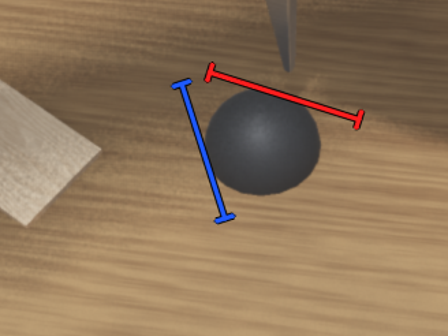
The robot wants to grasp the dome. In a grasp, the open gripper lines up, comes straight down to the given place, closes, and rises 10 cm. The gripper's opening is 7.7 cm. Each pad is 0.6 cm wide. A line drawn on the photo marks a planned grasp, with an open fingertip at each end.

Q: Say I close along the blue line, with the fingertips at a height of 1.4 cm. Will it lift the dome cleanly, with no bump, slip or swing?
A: No
